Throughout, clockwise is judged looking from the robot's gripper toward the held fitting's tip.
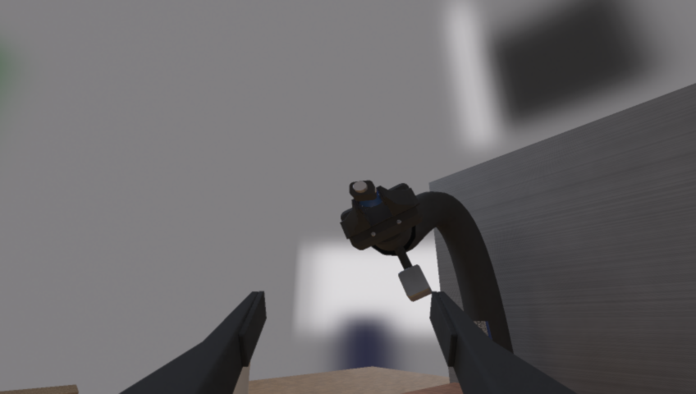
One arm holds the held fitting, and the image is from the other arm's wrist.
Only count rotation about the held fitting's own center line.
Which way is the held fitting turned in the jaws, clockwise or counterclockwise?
Counterclockwise

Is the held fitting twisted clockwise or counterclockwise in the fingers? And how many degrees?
22 degrees counterclockwise
